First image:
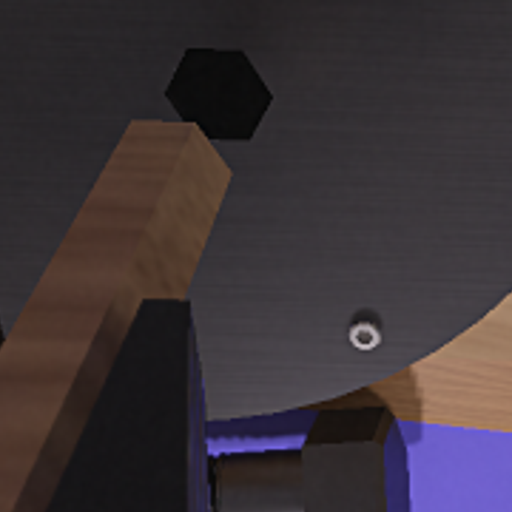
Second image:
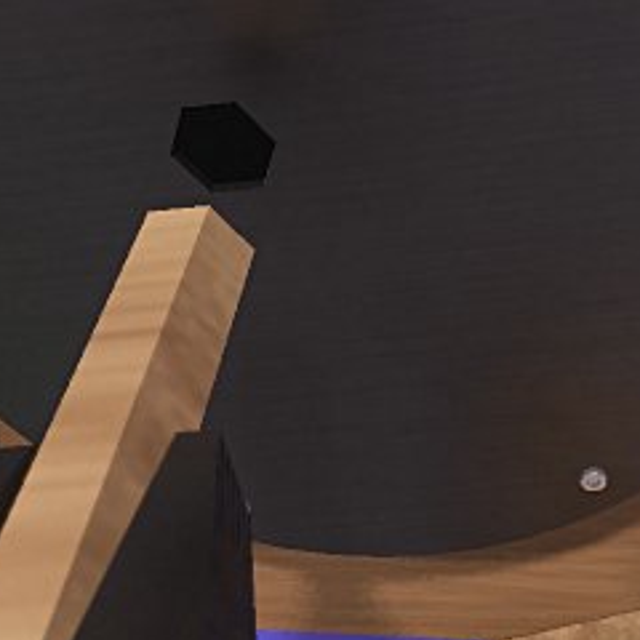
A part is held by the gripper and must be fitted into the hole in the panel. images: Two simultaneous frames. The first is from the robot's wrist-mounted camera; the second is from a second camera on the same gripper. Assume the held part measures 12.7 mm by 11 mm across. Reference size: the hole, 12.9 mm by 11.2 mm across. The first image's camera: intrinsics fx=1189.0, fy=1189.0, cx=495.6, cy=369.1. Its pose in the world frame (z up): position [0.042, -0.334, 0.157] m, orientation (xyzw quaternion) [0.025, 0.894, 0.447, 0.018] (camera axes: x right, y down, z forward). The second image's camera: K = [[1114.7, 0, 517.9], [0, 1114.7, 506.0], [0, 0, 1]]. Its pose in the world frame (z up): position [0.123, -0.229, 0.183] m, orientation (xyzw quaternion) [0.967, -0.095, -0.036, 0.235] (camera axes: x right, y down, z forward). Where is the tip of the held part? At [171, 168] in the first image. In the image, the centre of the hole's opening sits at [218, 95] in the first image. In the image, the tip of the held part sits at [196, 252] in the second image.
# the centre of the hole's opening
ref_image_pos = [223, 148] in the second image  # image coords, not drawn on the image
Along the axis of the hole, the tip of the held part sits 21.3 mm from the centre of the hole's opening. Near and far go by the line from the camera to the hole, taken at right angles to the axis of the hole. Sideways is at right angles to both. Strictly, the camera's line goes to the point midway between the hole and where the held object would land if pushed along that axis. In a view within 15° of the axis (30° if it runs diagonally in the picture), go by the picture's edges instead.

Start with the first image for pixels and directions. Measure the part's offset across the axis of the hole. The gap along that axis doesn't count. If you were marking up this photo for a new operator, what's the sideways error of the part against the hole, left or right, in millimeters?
Left, 0.6 mm
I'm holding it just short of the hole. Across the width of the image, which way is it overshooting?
To the left.
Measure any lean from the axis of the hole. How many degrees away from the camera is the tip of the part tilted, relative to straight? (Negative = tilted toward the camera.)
-3.1°
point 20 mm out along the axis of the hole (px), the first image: [182, 163]
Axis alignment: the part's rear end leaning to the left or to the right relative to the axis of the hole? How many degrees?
1.7 degrees right
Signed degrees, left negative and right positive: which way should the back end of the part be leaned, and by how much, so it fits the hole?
-1.7°
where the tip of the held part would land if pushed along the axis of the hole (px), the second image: [229, 147]
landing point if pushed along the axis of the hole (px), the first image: [212, 95]
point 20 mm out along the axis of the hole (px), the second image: [191, 246]
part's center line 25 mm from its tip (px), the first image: [108, 302]
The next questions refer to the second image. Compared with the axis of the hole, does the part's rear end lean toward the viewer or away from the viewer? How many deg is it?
3.1 degrees toward
